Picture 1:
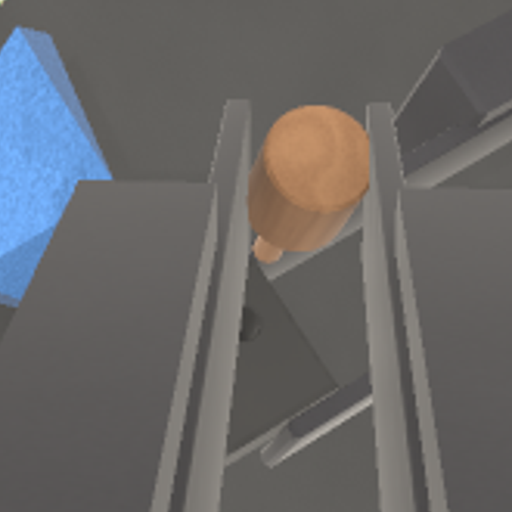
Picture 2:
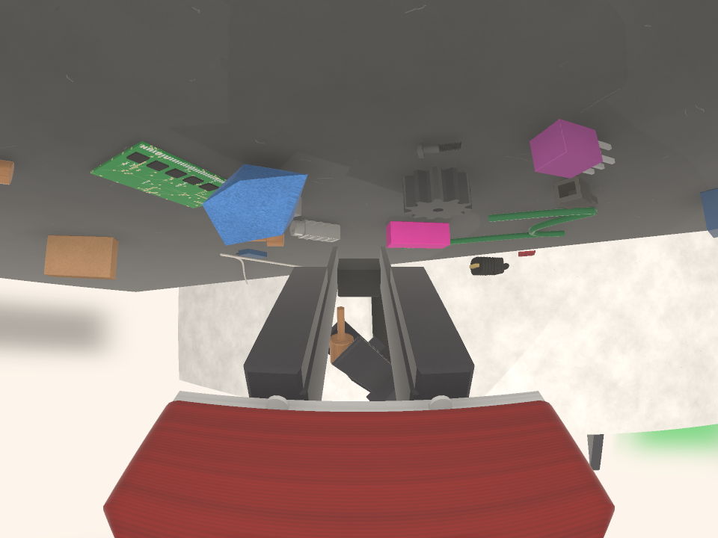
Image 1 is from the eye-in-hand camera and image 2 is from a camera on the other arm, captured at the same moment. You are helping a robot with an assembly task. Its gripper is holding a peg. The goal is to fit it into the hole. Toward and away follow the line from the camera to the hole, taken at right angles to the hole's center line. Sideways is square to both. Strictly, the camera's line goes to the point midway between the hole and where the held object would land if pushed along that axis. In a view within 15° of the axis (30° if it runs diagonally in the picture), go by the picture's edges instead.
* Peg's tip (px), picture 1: (267, 249)
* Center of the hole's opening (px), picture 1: (241, 322)
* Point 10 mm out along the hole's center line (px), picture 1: (254, 301)
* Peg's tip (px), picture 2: (340, 308)
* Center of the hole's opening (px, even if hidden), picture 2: (352, 292)
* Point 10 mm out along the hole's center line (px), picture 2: (352, 308)
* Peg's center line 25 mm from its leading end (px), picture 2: (341, 347)
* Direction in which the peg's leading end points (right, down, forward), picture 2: [0.00, -0.94, -0.34]
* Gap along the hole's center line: 6.2 mm
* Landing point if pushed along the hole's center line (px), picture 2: (340, 297)
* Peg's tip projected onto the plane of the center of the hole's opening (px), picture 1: (259, 263)

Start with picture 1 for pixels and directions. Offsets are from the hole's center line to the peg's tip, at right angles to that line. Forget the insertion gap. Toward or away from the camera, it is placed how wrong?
Too far away from the camera

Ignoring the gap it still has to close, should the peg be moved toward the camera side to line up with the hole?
Yes

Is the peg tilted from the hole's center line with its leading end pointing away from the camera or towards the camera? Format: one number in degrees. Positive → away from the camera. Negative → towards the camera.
1

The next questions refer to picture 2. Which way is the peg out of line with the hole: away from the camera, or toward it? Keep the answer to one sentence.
It is out of line toward the camera.
